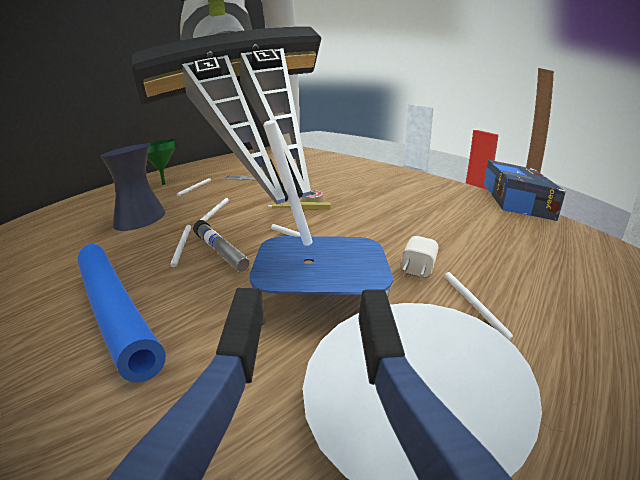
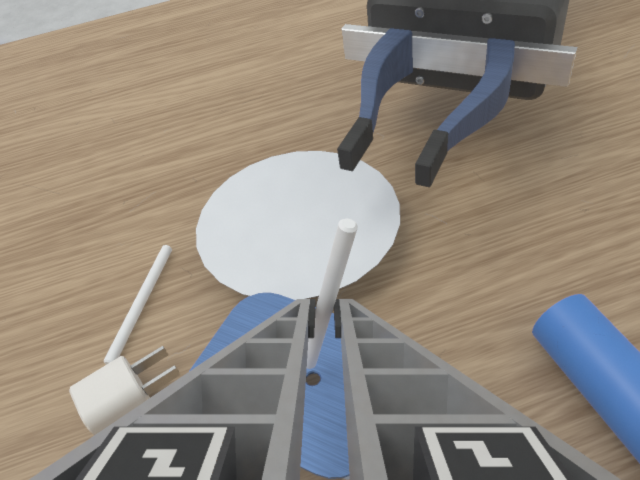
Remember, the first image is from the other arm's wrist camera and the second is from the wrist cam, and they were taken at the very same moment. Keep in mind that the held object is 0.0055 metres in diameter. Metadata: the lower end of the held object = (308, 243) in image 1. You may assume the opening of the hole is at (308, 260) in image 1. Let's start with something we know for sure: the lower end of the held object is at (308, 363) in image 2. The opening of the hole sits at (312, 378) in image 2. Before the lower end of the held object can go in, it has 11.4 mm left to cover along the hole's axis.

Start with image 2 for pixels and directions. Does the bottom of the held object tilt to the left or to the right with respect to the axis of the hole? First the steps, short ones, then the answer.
Bottom at (308, 363)
50 mm back along its center line: (333, 275)
If it were straight, that would be at (285, 280)
The difference has a component of 47.5 px to the right
At about 3.29 px/mm, that's 47.5 / 3.29 = 14.4 mm
Its back end leans asin(14.4 / 50) = 17° that way, so its bottom points to the left
So: Left
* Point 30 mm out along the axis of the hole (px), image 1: (307, 213)
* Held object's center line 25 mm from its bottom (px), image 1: (296, 207)
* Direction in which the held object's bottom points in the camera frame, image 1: [0.23, 0.77, 0.60]
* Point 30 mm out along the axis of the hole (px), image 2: (301, 336)
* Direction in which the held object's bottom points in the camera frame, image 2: [-0.17, 0.69, 0.70]
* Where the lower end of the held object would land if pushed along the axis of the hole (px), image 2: (312, 378)
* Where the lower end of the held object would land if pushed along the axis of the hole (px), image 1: (308, 260)
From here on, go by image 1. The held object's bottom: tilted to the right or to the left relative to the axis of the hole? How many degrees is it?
14° right
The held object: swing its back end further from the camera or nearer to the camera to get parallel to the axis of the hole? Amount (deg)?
9° further
